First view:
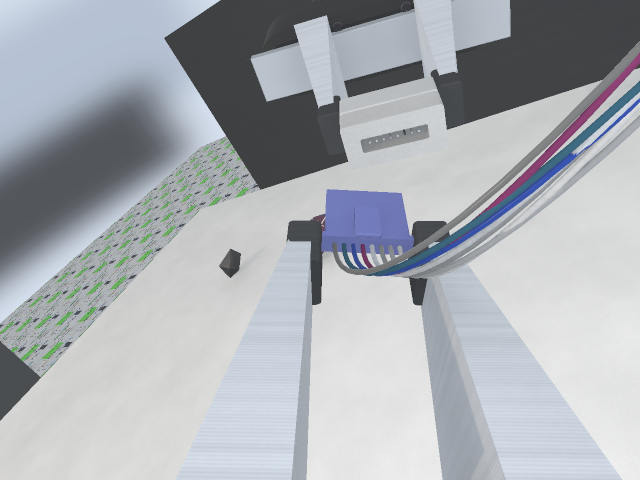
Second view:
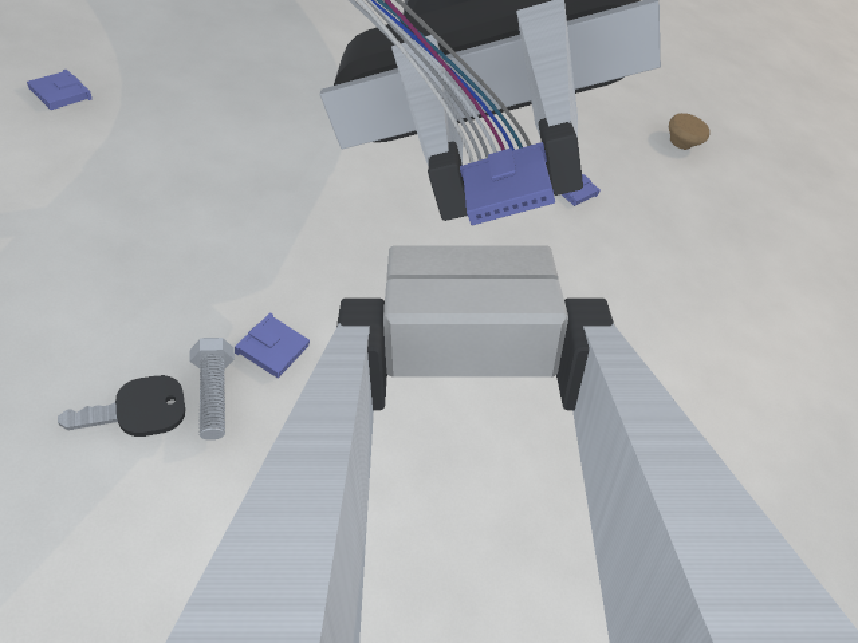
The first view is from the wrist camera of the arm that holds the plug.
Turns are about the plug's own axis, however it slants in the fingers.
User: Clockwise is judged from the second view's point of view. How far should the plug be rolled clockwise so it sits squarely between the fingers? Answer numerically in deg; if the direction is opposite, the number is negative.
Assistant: 3

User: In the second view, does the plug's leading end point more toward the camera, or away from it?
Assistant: Toward

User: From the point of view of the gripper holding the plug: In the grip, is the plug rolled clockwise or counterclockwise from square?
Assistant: Clockwise

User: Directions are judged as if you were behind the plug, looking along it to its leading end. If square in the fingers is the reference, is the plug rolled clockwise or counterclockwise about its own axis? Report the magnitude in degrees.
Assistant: 3° clockwise
